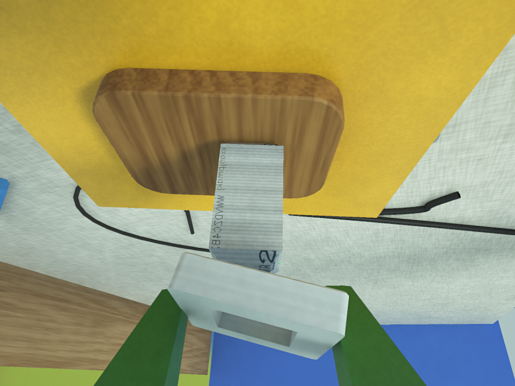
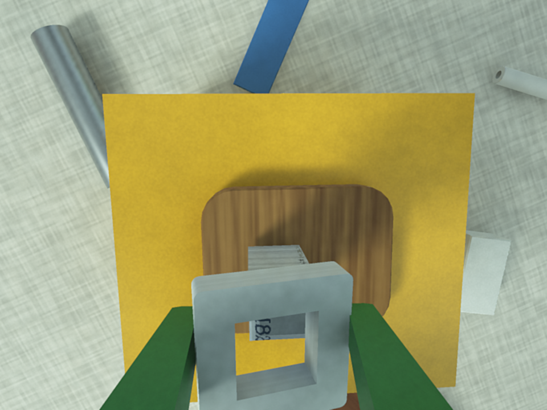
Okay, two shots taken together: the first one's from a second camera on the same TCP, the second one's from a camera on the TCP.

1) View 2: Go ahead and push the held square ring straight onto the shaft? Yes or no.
No. Tilt the held square ring's back end 11.1 degrees left and 6.3 degrees towards the camera, pivoting on its leading end. Shift the held square ring 3 mm right and 1 mm towards the camera. Then slide it straight on.
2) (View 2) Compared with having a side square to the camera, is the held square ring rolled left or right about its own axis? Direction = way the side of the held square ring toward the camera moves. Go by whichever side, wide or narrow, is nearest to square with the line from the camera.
Right
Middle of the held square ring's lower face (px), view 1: (261, 295)
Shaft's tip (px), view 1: (245, 270)
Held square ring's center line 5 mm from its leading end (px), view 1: (254, 324)
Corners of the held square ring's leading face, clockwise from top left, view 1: (180, 249), (350, 292), (320, 329), (202, 297)
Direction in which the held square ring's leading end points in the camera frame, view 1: [0.25, -0.81, 0.53]
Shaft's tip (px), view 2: (283, 312)
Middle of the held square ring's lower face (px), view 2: (268, 335)
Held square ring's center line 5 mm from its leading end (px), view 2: (276, 352)
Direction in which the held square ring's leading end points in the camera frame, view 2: [-0.27, -0.22, 0.94]
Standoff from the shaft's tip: 5 mm
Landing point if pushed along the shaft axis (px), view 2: (267, 322)
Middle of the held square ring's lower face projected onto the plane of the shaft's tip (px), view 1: (262, 268)
